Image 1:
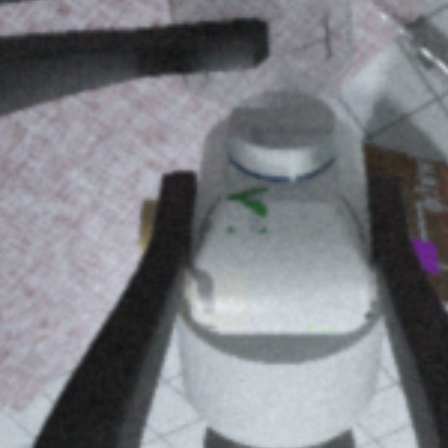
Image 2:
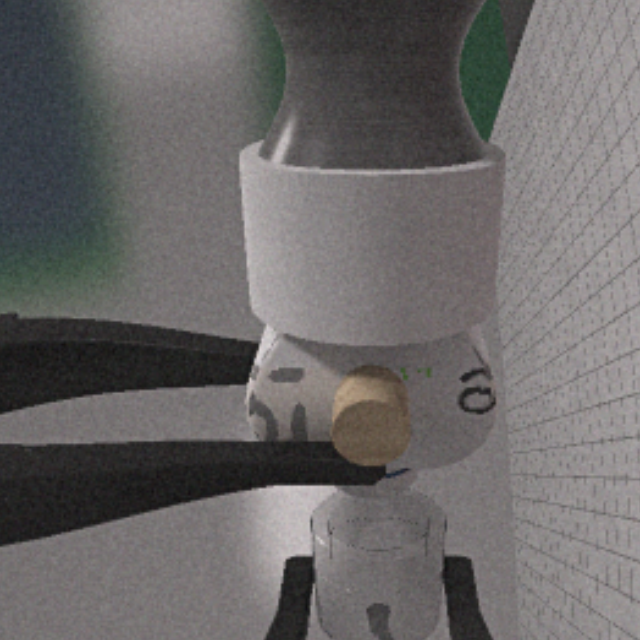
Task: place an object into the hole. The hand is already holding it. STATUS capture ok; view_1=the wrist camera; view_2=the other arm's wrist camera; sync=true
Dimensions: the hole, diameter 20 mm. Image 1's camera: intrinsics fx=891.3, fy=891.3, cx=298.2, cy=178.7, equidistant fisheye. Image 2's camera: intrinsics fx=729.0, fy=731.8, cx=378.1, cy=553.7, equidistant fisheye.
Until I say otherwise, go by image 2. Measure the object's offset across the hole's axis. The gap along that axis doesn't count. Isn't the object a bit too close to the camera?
No

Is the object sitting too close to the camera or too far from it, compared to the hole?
Too far

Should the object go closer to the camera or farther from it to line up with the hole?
Closer

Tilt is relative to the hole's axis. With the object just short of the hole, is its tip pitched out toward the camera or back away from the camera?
Back away from the camera

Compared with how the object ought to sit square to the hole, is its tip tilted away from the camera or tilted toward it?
Away from the camera

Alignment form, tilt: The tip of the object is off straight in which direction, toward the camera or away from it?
The tip is off straight by 6.2° away from the camera.

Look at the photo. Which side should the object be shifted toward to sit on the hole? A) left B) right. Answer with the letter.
B
